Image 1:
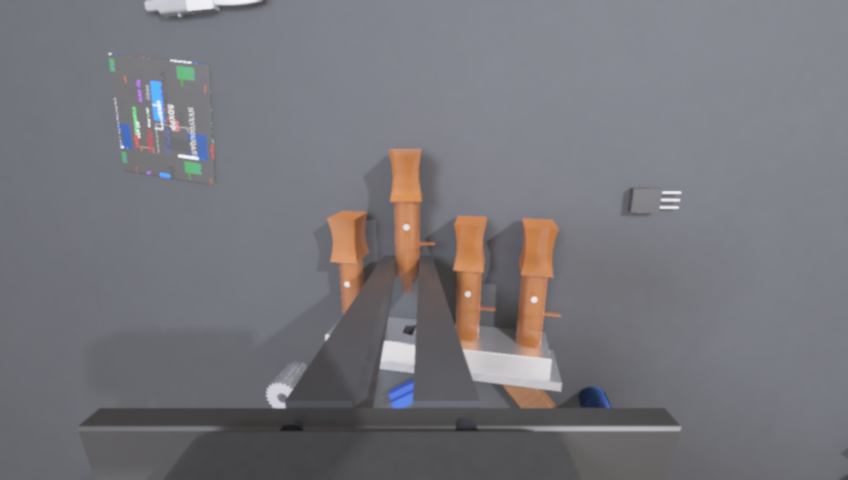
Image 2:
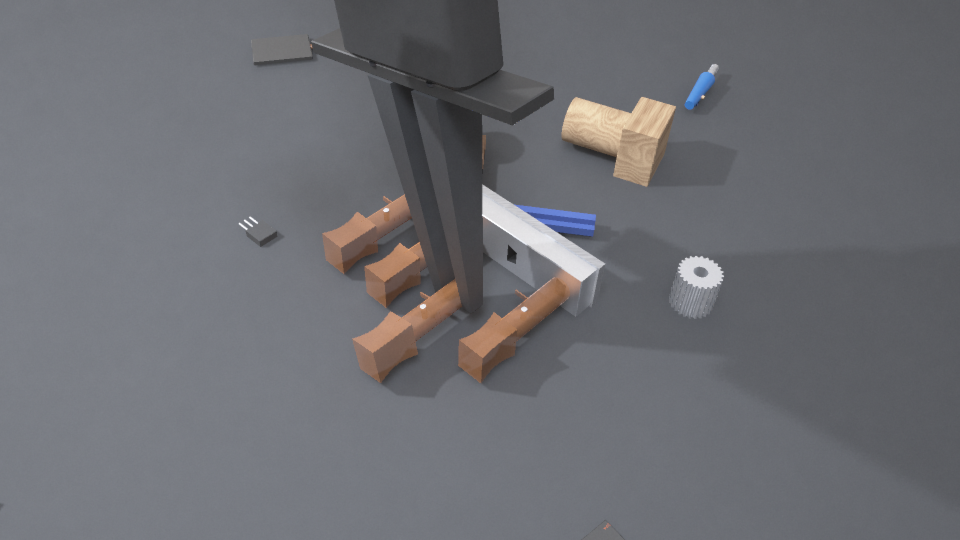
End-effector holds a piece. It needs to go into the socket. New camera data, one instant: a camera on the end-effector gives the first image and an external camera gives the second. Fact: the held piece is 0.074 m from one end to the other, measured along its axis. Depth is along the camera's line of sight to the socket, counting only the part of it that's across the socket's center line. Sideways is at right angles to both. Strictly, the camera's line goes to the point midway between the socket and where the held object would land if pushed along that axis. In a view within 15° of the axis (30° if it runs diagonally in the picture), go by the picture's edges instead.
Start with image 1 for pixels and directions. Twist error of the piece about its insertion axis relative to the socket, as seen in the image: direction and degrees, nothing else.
counterclockwise 11°
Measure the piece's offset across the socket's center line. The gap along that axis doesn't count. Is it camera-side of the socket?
Yes.
